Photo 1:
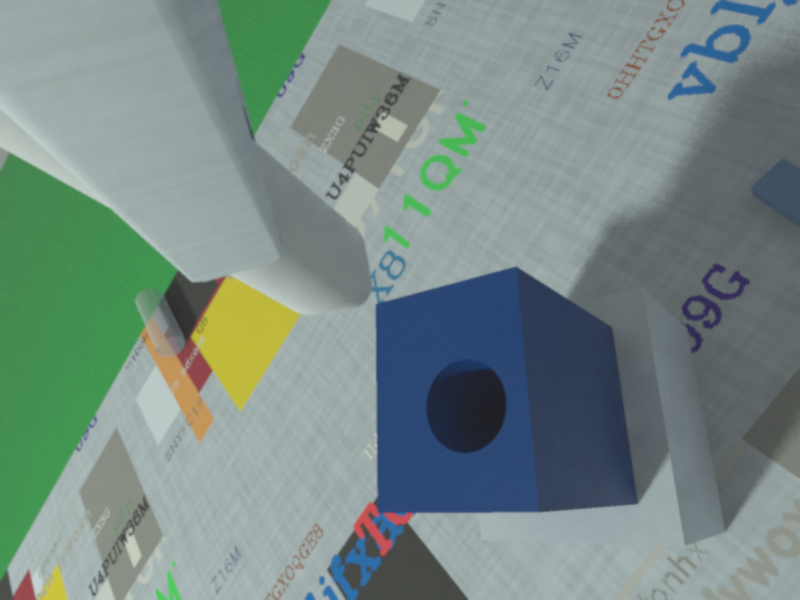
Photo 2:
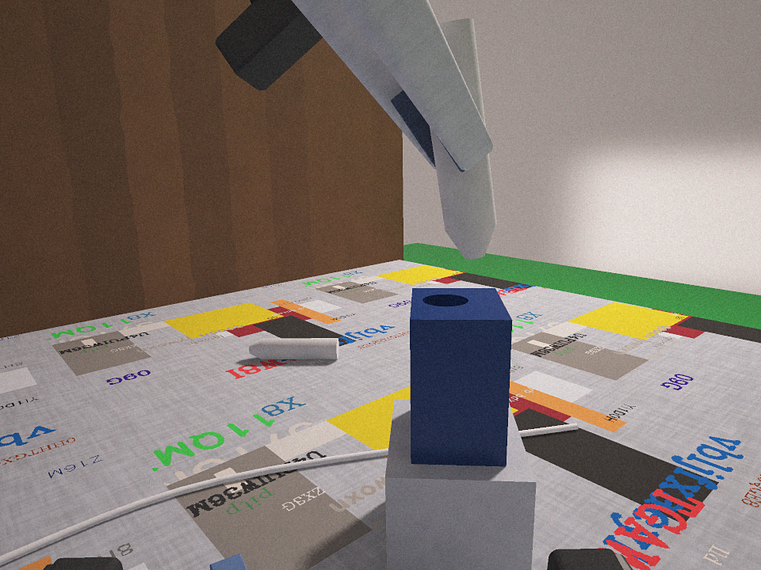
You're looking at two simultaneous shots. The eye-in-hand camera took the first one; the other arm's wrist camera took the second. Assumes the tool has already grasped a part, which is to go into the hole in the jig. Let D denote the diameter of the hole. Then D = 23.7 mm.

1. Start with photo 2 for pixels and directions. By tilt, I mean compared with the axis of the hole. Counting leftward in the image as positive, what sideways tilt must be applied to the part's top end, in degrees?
-8°
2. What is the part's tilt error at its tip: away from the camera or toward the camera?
The tip is off by 6° away from the camera.
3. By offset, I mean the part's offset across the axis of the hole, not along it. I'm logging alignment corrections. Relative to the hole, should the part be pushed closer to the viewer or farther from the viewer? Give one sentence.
It should be pushed farther from the viewer.
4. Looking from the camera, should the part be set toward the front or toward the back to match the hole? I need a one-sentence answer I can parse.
It should be set toward the back.
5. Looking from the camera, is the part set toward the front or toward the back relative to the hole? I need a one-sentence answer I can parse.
It is set toward the front.
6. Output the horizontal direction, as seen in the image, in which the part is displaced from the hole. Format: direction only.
right
